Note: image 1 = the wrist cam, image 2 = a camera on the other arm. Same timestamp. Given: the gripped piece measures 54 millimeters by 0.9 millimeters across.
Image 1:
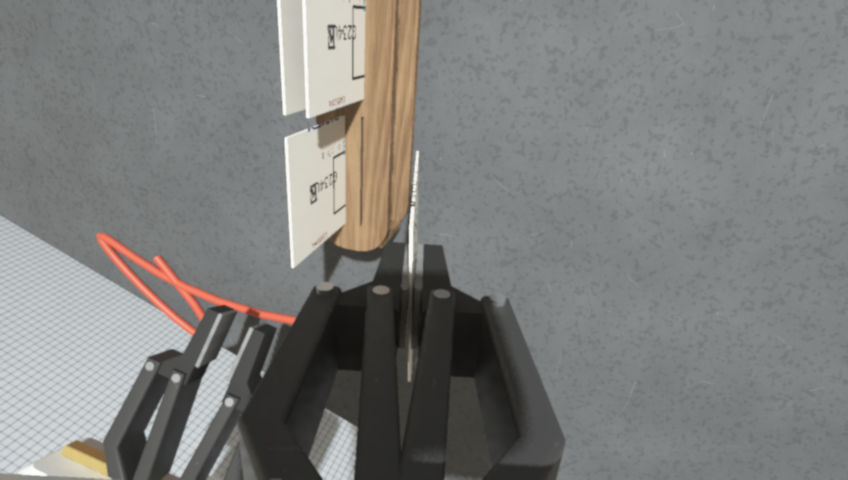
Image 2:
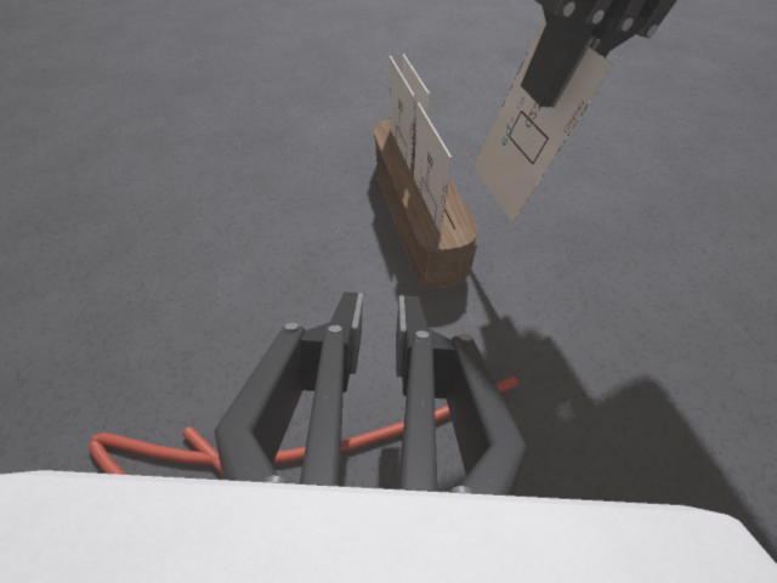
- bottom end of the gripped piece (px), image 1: (416, 208)
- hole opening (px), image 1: (361, 174)
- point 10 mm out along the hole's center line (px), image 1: (353, 180)
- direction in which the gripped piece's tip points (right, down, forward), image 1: [0.01, -0.42, 0.91]
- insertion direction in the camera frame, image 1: [0.27, -0.39, 0.88]
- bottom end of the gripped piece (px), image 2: (492, 193)
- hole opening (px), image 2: (440, 200)
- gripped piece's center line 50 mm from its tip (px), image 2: (534, 115)
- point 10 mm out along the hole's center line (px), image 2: (441, 188)
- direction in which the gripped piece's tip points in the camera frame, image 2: [-0.23, 0.62, 0.75]
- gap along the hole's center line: 7.2 mm
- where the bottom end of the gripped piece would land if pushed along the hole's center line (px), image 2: (490, 201)
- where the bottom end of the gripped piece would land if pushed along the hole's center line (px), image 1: (421, 203)
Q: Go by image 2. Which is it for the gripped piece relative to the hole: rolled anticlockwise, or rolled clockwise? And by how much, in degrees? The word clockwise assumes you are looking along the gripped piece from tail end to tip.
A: anticlockwise, 3°
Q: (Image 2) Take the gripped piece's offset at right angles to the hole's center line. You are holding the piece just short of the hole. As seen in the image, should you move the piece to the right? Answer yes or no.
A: No
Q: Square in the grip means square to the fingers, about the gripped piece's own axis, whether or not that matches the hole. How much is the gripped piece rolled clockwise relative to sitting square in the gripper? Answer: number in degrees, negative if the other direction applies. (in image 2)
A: -3
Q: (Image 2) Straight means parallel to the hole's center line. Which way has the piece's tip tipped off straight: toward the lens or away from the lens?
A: Toward the lens, by 7°.
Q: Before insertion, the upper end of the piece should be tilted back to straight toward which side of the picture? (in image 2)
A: Left
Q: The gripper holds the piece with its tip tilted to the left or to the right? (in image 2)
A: The tip is tilted to the left.
